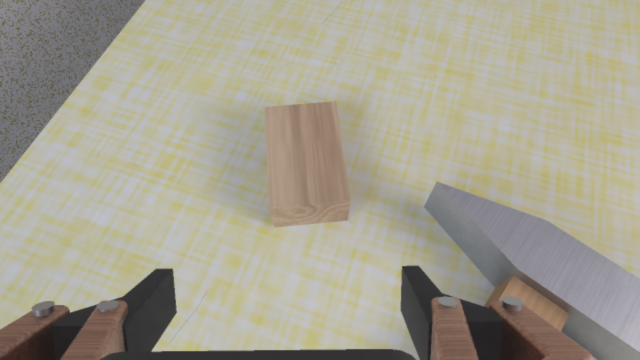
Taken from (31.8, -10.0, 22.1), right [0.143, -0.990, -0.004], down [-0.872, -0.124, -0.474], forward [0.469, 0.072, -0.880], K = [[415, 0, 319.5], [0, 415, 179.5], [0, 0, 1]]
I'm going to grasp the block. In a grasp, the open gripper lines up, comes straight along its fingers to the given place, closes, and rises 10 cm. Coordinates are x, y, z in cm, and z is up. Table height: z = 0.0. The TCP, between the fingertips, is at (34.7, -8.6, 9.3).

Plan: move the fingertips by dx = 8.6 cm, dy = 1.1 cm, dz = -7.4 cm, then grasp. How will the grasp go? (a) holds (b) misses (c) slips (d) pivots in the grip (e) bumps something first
a
